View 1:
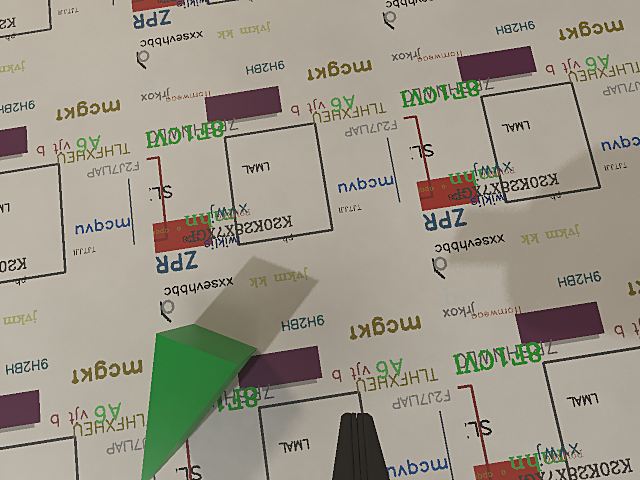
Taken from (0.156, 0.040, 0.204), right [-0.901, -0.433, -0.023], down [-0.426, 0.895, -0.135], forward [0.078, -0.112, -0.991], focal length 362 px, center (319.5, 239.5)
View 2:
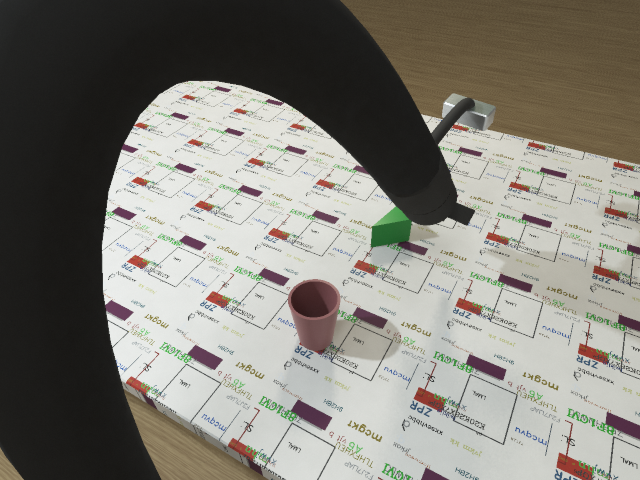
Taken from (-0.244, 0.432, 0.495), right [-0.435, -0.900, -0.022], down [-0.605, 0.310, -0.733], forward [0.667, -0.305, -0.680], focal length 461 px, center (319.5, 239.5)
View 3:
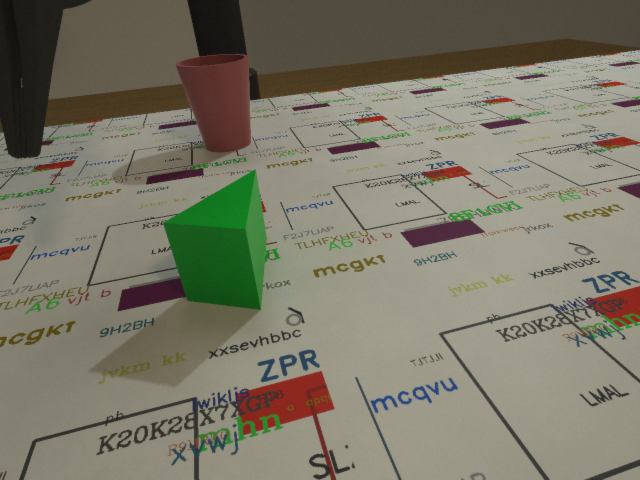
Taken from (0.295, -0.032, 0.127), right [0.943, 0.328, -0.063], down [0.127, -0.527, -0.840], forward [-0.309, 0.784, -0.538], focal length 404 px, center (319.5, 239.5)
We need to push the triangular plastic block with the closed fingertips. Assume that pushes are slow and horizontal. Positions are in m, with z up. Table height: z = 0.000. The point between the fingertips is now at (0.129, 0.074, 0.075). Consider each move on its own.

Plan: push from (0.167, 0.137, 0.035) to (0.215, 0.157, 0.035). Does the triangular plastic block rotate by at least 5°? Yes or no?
Yes

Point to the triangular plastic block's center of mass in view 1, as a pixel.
(196, 381)

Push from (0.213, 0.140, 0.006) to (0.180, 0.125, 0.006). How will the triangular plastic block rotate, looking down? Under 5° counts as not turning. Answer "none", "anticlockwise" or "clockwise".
anticlockwise

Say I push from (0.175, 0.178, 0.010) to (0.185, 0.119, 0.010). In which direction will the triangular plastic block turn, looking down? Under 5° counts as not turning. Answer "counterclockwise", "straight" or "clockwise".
clockwise

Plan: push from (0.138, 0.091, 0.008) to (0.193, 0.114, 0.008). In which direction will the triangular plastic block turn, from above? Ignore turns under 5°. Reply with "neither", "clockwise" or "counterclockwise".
clockwise

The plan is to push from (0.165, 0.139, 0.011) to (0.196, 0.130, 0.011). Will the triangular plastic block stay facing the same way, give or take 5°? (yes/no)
no

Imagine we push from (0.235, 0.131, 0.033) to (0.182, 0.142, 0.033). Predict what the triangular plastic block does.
It slides, and turns counterclockwise by about 20° (seen from above).

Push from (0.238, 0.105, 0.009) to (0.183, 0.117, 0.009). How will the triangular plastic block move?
It slides, and turns counterclockwise by about 40° (seen from above).

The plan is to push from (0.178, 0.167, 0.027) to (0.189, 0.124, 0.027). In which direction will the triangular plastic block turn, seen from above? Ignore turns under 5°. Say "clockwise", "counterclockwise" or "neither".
clockwise
